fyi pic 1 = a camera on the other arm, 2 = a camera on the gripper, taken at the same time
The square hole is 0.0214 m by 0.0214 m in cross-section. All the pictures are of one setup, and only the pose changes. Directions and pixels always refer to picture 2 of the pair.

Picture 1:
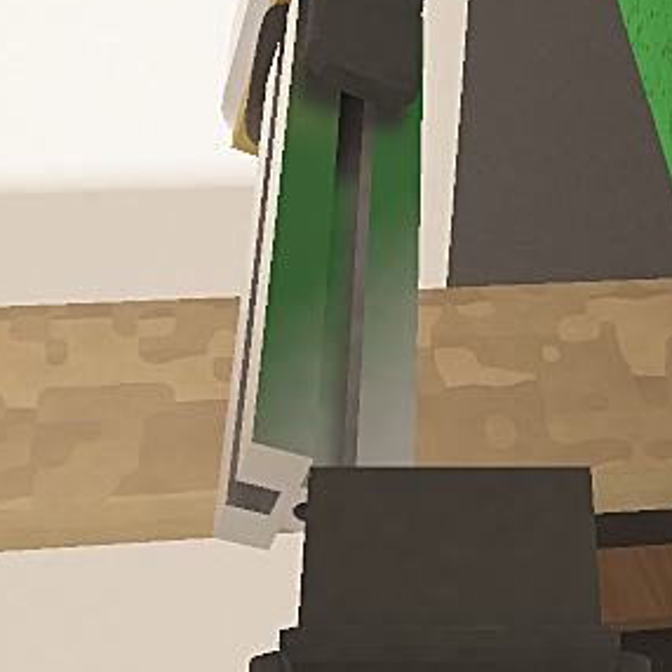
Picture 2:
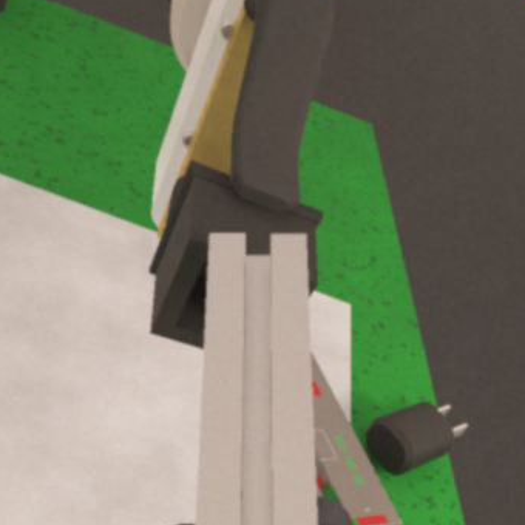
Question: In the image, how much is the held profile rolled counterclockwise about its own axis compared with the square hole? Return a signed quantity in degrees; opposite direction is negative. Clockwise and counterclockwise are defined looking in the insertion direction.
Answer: 23.2
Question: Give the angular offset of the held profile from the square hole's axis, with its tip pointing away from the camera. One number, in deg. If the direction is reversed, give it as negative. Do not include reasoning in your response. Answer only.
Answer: -0.1
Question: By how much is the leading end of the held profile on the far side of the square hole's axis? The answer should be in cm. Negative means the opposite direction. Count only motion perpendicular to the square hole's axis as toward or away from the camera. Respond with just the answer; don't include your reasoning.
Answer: -1.64
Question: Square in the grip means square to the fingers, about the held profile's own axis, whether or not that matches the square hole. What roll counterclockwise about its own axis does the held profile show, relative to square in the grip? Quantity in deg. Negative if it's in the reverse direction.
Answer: 0.0
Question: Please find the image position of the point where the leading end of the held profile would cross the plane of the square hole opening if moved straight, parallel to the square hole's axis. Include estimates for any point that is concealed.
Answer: (258, 255)

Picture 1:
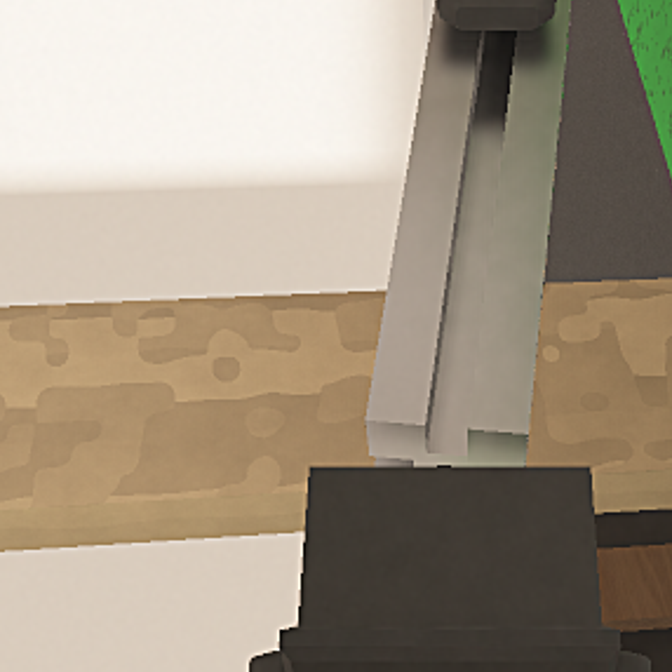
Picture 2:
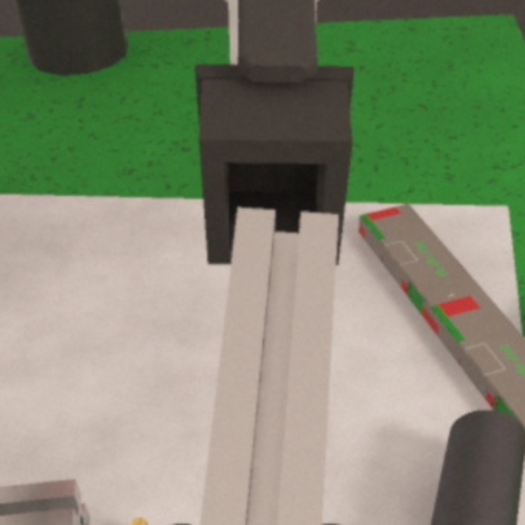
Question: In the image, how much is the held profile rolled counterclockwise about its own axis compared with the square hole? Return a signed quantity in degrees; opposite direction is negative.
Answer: 0.0
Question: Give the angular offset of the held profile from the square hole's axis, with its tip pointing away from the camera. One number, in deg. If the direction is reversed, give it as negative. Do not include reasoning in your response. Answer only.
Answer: -6.0
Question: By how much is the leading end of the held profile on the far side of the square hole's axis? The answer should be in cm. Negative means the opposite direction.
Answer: -0.03
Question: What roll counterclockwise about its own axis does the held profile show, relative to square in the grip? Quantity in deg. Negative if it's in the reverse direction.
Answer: 0.3
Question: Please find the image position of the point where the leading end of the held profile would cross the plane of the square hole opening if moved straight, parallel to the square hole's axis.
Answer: (285, 206)

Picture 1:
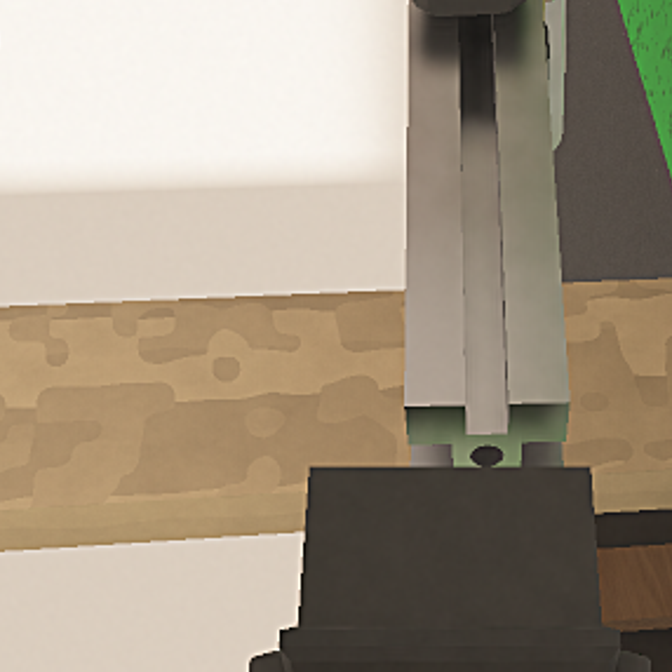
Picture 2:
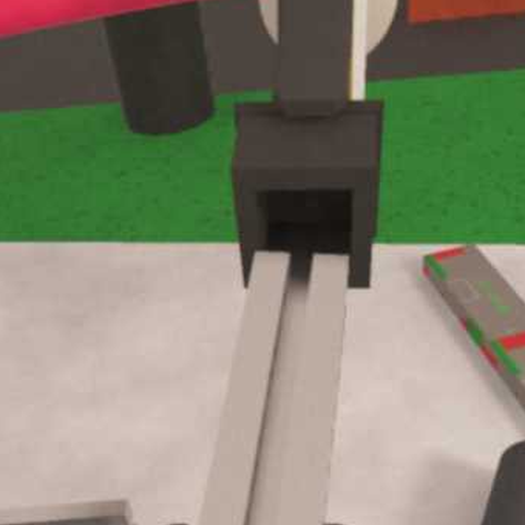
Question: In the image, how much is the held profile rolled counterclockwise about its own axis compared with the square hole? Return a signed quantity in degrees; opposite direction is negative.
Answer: -1.5
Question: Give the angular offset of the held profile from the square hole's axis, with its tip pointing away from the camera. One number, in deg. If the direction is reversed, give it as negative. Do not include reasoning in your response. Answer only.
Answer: 0.3
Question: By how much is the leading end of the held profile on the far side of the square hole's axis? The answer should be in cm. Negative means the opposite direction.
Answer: 0.47
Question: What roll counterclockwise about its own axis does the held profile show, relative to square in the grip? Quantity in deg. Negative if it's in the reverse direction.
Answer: 3.1
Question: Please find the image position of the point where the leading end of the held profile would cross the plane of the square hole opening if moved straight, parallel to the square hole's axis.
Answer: (305, 250)
